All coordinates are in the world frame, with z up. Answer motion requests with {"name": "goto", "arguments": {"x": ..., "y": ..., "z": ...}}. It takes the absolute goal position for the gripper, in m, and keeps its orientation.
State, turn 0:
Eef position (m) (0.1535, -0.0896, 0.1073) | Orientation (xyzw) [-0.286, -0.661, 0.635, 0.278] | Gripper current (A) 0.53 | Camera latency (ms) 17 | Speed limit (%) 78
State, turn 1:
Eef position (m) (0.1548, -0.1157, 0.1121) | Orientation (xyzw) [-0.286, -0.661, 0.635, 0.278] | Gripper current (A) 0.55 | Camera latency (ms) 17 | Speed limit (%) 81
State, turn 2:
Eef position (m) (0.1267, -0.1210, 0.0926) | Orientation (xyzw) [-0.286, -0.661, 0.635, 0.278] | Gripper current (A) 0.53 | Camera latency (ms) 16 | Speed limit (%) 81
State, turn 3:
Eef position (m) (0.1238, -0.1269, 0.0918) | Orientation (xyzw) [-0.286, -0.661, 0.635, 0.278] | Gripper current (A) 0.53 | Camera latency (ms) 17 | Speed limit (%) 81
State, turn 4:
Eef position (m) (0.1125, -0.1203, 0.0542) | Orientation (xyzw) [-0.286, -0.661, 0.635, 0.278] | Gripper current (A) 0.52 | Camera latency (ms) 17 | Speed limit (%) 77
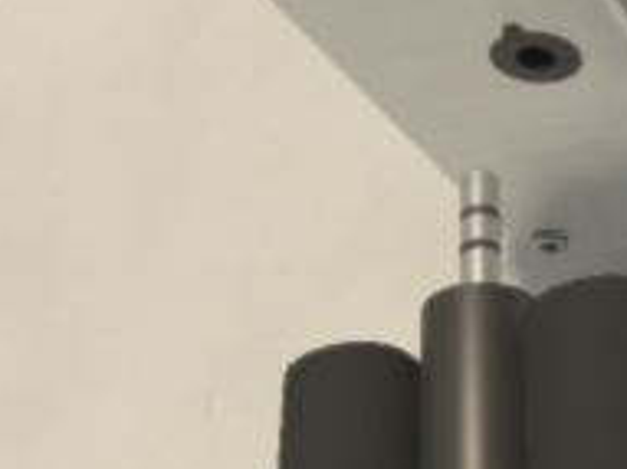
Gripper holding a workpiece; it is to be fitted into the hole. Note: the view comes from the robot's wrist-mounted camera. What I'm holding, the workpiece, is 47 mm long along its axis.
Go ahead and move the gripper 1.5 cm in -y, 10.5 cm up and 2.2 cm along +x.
{"name": "goto", "arguments": {"x": 0.1345, "y": -0.1353, "z": 0.1592}}
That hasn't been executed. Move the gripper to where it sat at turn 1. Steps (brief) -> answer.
Now at (0.1125, -0.1203, 0.0542)
Move by (0.0423, 0.0046, 0.0579)
x: 0.1125 + 0.0423 = 0.1548
y: -0.1203 + 0.0046 = -0.1157
z: 0.0542 + 0.0579 = 0.1121
=> {"name": "goto", "arguments": {"x": 0.1548, "y": -0.1157, "z": 0.1121}}
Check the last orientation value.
[-0.286, -0.661, 0.635, 0.278]
